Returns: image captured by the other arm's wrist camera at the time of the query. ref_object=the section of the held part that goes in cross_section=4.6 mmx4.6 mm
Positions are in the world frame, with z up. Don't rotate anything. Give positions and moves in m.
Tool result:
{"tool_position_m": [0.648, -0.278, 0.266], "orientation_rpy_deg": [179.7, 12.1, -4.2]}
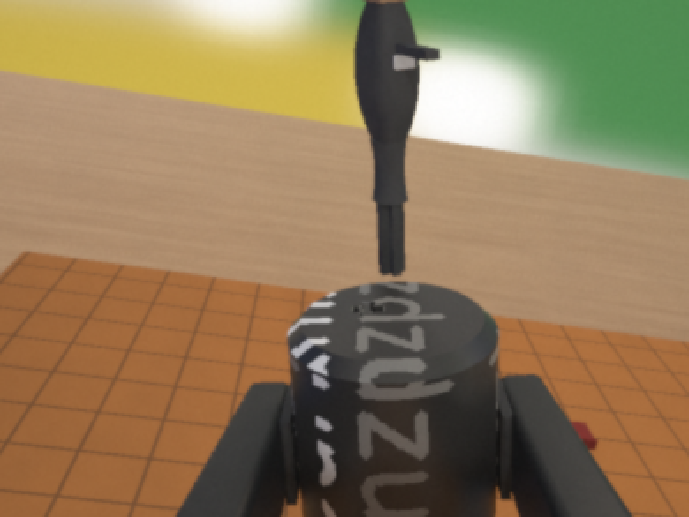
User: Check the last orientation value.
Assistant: [179.7, 12.1, -4.2]
